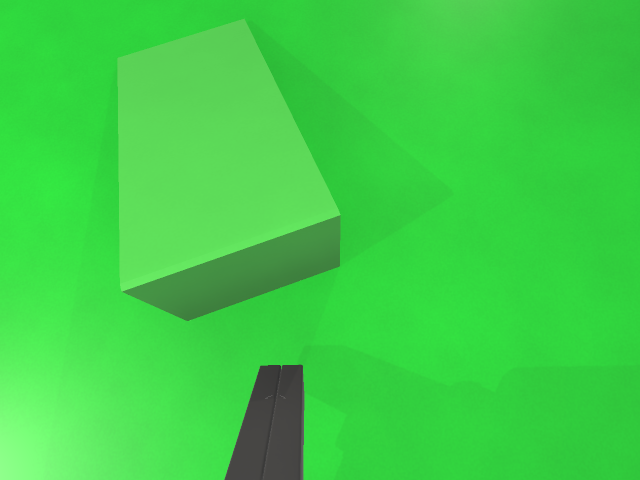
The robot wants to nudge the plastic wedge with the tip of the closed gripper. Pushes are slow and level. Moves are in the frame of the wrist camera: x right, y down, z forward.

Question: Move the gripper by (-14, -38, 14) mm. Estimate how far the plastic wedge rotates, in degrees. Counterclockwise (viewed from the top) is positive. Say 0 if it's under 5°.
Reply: 0

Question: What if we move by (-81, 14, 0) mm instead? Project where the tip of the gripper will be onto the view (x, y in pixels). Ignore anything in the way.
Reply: (7, 428)

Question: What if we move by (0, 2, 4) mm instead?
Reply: (283, 383)
